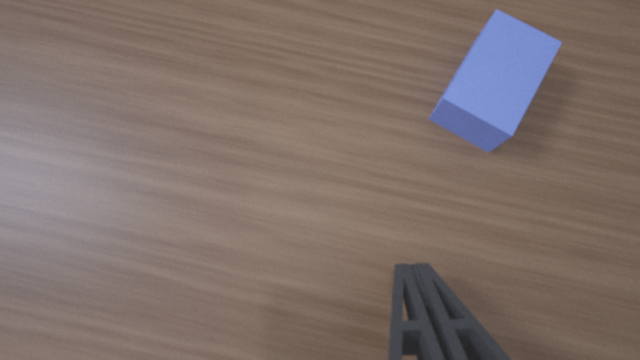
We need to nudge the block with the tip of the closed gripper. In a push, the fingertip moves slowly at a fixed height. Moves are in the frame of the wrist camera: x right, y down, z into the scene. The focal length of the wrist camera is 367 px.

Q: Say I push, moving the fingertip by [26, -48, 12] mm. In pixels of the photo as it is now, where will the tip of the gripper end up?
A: [479, 115]

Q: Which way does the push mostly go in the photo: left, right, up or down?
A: up

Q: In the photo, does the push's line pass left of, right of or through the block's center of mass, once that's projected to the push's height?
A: Through it

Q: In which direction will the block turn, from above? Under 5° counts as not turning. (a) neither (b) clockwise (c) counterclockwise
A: a
